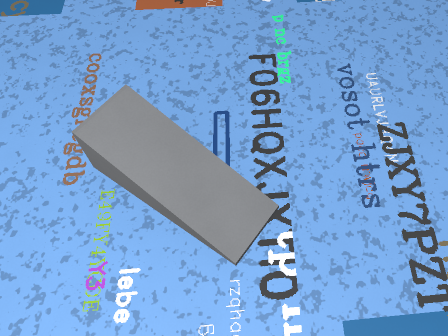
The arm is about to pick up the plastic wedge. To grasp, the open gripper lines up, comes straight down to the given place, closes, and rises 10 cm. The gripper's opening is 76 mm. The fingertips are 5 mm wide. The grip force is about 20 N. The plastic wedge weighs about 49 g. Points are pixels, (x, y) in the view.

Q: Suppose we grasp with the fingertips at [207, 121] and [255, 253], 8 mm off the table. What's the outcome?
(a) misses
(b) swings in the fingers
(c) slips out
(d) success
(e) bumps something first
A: c
